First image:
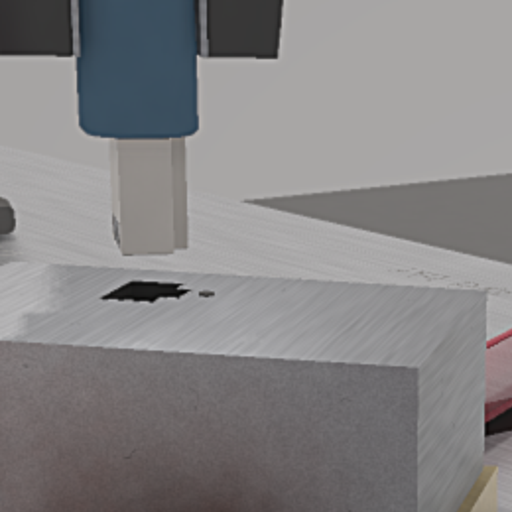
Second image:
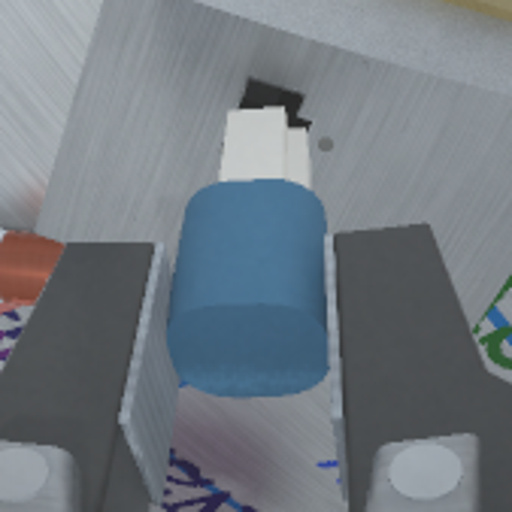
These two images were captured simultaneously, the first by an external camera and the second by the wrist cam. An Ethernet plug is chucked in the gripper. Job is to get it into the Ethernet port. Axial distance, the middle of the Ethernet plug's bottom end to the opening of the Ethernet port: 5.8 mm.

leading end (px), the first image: (143, 246)
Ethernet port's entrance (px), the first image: (142, 291)
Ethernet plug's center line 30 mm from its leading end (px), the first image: (134, 11)
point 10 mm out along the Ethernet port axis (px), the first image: (139, 215)
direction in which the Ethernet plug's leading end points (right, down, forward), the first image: [-0.04, 0.95, 0.30]
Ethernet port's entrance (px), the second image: (261, 125)
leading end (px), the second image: (262, 146)
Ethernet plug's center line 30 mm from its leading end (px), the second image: (250, 328)
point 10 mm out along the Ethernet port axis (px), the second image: (258, 171)
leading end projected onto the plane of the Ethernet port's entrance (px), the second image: (263, 120)
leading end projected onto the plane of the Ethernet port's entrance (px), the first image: (144, 290)
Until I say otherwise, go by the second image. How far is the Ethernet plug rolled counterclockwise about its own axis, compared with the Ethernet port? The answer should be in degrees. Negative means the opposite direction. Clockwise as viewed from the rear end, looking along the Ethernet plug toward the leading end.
26
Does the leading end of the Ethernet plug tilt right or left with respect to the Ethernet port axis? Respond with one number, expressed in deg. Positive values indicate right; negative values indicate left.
0
